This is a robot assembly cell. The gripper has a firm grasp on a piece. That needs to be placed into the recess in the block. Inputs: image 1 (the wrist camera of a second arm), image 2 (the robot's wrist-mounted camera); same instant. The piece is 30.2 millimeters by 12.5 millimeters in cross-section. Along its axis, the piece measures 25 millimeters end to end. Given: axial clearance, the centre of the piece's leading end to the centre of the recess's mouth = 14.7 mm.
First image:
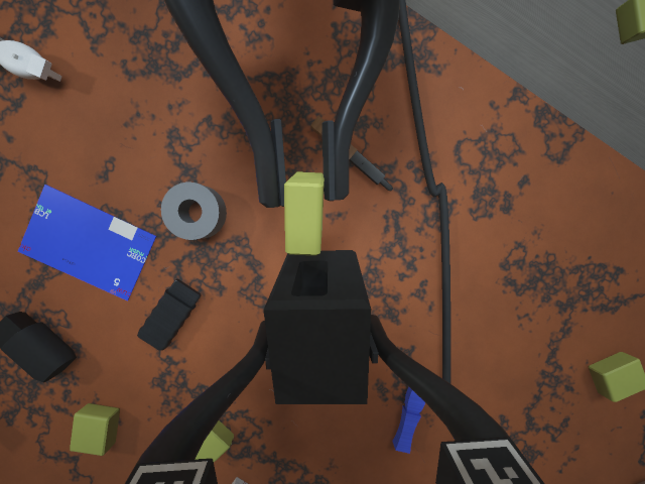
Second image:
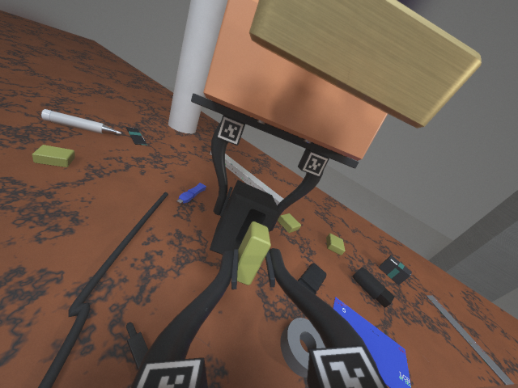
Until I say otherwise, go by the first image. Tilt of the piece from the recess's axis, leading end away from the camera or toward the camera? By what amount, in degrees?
3° away

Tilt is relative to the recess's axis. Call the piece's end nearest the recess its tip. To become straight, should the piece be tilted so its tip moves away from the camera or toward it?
It should be tilted so its tip moves toward the camera.

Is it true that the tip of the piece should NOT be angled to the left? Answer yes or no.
yes

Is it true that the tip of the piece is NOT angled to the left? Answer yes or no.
no

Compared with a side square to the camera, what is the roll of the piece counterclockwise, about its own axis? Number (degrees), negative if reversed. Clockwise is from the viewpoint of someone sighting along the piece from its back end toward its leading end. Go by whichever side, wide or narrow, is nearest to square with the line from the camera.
-5

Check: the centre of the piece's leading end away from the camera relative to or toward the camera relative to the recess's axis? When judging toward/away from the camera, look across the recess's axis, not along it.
Away

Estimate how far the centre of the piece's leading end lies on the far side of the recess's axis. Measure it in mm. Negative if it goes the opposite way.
2.9

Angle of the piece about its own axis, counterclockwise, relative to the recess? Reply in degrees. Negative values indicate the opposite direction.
0

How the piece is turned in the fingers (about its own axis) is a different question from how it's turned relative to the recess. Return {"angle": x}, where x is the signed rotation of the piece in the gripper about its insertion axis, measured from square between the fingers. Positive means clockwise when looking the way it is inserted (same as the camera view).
{"angle": 26}

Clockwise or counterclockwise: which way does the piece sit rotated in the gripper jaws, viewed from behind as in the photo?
Clockwise

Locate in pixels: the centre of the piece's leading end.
(306,240)

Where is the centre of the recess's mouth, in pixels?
(311,275)

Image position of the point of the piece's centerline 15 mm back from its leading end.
(306,203)

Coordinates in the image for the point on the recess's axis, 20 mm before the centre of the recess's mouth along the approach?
(309,229)

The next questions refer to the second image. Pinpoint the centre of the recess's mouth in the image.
(250,228)

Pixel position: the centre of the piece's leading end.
(251,242)

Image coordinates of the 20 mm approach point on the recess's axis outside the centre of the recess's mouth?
(250,242)

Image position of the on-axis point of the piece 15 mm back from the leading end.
(251,253)

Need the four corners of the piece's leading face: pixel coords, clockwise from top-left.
(253,221), (267,227), (249,262), (236,256)

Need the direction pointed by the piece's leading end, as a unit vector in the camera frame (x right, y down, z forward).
[-0.02, -0.22, 0.98]

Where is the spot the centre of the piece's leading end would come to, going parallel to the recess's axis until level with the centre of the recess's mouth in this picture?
(250,232)

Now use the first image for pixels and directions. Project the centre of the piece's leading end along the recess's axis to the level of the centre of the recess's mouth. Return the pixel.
(307,273)

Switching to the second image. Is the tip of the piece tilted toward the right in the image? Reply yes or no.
yes

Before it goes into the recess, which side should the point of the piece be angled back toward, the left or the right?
It should be angled back toward the left.

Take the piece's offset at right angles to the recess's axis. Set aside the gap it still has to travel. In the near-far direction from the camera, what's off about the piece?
It's too far from the camera.
